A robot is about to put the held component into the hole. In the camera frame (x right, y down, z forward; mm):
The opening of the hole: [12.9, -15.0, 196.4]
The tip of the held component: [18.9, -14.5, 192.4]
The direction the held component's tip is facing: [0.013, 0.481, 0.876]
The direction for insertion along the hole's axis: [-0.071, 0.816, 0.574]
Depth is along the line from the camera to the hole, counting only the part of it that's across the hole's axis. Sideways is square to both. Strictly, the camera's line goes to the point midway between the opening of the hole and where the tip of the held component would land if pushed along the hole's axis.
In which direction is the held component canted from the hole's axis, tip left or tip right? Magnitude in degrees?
Right, 1°
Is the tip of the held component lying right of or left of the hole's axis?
Right
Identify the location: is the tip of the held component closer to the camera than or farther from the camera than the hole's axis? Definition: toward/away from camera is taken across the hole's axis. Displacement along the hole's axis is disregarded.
Closer
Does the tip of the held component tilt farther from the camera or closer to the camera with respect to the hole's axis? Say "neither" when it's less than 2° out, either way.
Farther
